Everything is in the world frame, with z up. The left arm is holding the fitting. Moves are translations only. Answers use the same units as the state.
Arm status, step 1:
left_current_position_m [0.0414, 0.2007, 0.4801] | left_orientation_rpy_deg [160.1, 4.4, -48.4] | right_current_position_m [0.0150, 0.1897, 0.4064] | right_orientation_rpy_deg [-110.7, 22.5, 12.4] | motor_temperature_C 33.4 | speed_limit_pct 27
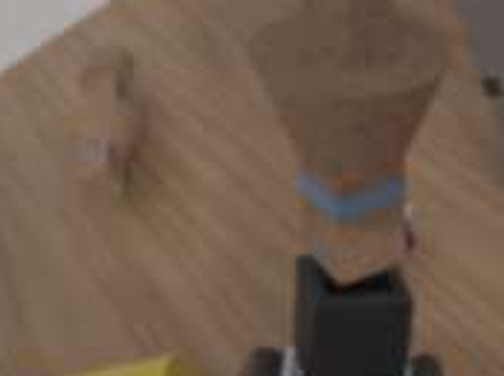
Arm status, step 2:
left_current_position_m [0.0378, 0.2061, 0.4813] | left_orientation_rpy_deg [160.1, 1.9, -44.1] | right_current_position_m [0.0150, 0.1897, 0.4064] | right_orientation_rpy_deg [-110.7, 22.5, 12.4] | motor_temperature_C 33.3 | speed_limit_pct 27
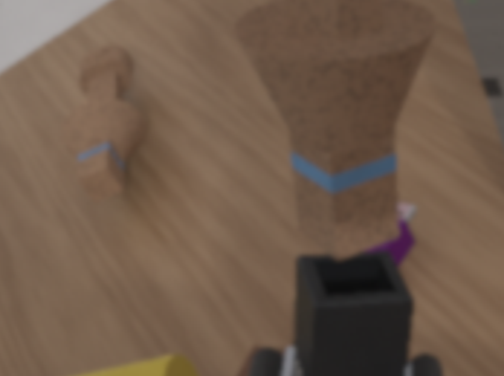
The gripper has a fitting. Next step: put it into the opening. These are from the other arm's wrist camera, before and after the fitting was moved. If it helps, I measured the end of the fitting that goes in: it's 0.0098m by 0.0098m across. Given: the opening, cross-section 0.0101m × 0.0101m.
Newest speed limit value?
27%
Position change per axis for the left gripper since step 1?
[-0.0036, 0.0054, 0.0012]
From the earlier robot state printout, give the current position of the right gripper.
[0.0150, 0.1897, 0.4064]
